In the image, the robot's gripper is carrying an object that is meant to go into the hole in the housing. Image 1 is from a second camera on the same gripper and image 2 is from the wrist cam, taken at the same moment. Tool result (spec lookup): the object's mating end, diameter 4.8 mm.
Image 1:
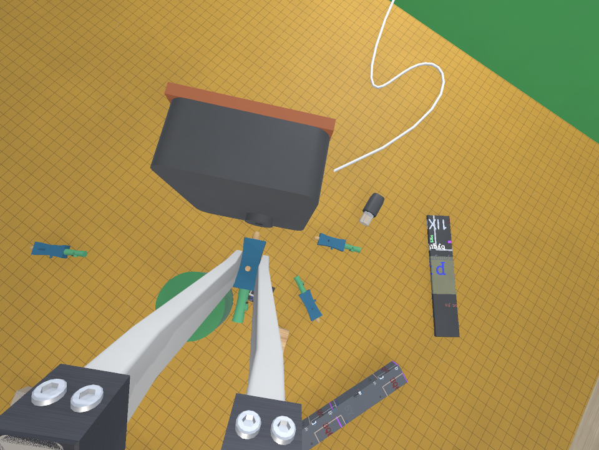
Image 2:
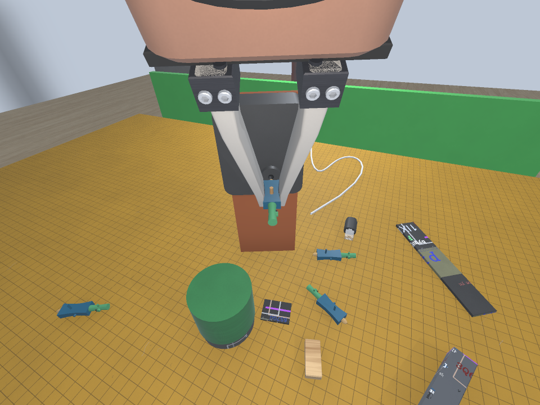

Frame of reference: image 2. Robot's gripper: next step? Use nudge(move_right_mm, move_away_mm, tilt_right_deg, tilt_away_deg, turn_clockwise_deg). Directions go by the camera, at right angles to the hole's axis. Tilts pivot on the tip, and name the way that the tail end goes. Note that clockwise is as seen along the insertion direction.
nudge(-0.1, 0.0, 0, 0, 0)
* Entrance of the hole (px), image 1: (258,224)
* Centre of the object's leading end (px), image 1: (257,231)
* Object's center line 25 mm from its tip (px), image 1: (248,270)
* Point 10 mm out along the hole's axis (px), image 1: (255,238)
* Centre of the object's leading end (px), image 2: (271,180)
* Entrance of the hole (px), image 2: (270,177)
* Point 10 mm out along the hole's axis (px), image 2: (271,183)
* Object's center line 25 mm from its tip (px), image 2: (271,196)
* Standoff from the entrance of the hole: 5 mm
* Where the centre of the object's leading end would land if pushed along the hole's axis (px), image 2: (271,177)
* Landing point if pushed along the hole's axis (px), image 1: (258,224)
